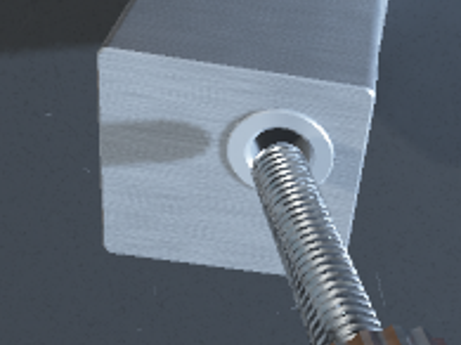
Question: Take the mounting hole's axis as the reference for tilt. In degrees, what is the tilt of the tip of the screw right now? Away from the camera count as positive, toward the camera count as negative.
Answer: +7°
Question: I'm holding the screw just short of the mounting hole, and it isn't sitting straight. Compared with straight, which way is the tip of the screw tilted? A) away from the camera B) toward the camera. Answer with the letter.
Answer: A
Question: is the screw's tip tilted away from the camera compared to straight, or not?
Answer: yes
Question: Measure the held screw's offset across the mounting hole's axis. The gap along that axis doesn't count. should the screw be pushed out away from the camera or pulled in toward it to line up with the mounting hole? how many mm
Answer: pushed out away from the camera, 5.3 mm
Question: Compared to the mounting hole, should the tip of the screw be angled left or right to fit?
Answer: Right.
